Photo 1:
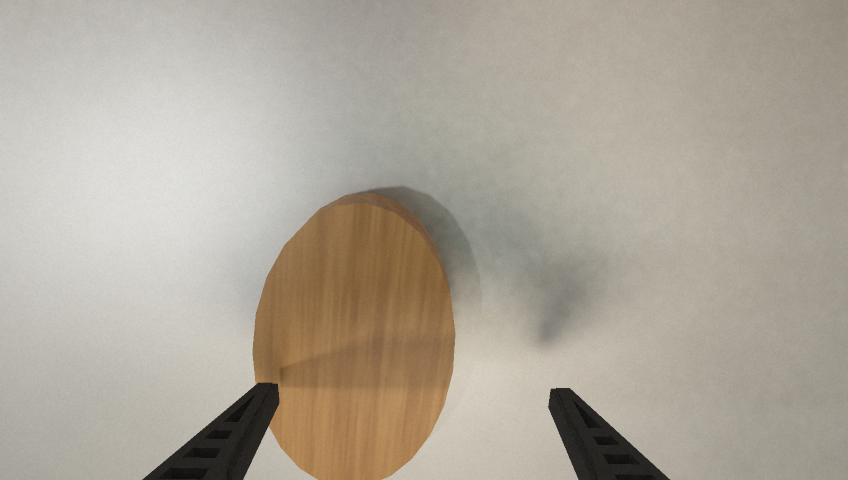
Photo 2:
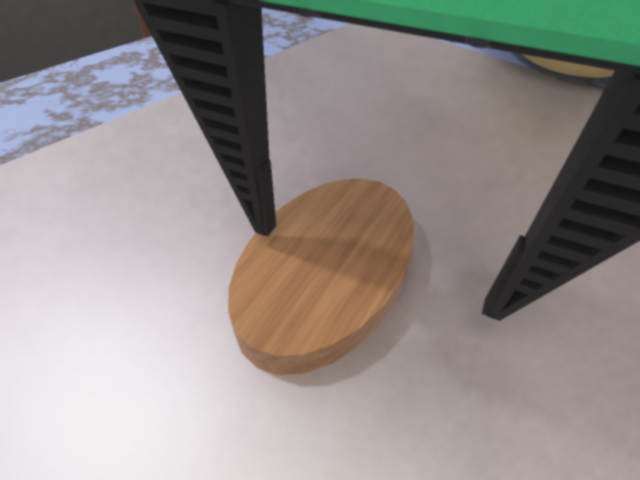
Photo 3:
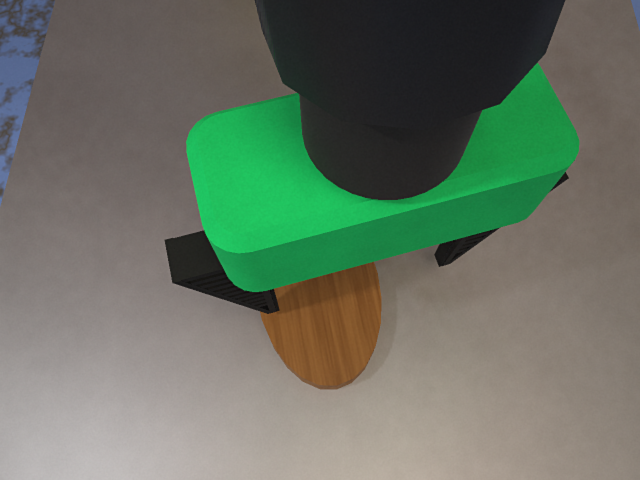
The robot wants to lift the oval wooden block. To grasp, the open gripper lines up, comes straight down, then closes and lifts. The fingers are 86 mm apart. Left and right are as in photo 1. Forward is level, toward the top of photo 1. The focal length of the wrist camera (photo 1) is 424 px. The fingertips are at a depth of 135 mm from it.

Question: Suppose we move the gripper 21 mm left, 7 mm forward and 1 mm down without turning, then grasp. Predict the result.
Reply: The fingers miss it, and close on air.
